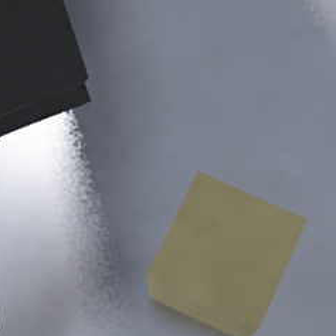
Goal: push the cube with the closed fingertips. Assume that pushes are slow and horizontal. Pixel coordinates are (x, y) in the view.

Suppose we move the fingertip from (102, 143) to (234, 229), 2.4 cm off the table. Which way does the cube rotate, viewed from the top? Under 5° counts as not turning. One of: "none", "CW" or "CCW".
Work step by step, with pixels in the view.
In the view, it goes mostly right.
The center of mass is at (222, 261).
The push's line passes above the center of mass.
Pushing right, above the center of mass, turns it clockwise.
Answer: CW
